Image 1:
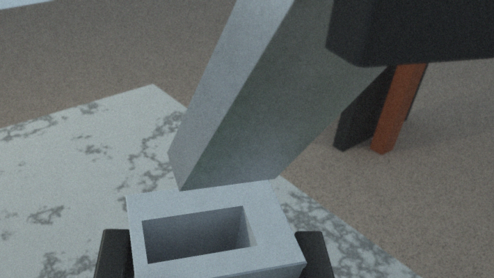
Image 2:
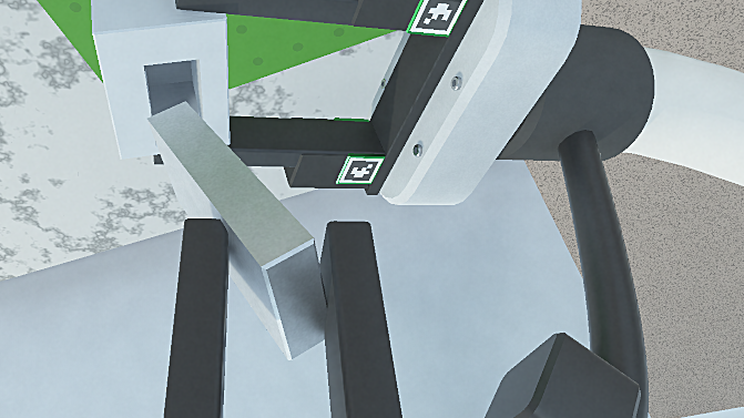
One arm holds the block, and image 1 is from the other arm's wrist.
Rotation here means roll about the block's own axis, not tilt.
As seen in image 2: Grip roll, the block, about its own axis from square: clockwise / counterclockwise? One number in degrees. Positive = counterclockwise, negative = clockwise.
14.9
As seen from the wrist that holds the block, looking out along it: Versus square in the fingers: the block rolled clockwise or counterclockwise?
Counterclockwise
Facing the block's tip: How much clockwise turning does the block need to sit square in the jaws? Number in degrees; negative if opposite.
-14.9
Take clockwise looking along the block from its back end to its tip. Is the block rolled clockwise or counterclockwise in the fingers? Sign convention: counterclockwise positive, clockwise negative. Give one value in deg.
14.9
